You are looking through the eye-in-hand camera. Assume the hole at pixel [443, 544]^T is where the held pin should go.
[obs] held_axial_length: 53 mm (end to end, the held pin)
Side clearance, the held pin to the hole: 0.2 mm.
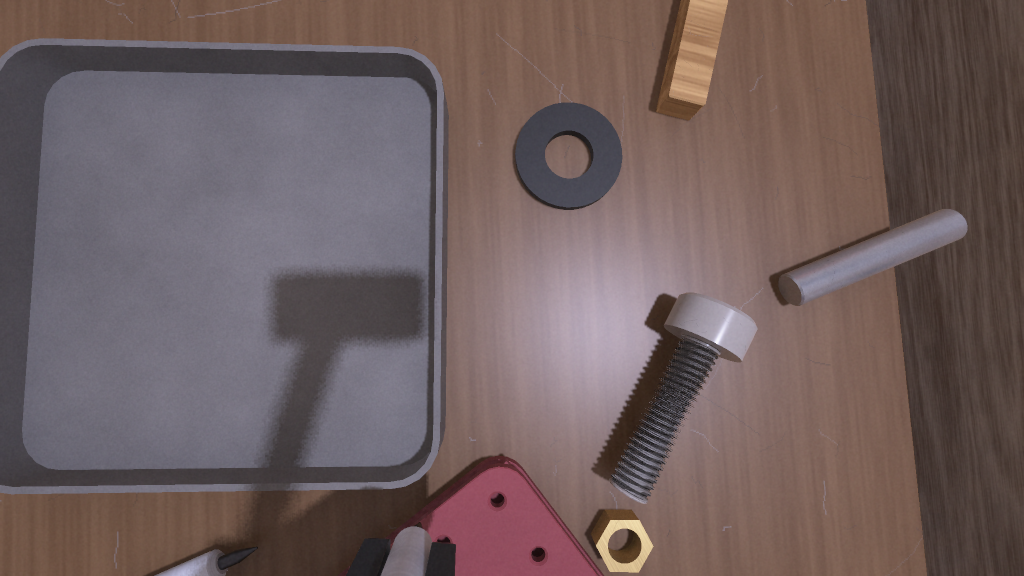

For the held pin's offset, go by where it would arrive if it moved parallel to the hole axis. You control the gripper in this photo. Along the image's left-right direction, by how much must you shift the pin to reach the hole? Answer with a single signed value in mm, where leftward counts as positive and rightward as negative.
-9.7 mm
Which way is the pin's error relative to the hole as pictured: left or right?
Left
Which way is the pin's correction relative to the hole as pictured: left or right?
Right
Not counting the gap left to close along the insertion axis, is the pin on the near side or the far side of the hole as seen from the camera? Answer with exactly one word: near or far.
near
